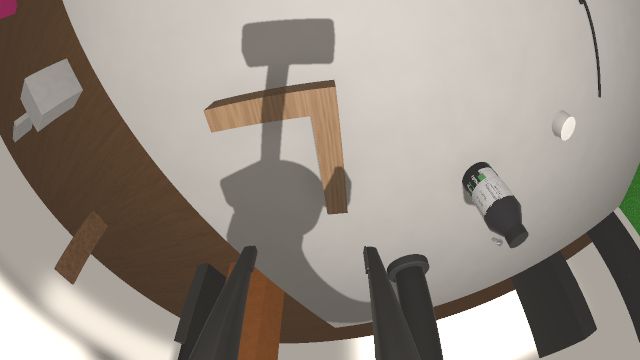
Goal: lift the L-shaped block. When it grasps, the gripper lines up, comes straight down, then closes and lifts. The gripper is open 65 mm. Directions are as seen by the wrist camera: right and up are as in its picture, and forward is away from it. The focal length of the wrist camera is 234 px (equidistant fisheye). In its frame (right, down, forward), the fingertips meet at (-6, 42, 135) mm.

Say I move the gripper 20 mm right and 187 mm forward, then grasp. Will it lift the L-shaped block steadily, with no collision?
No
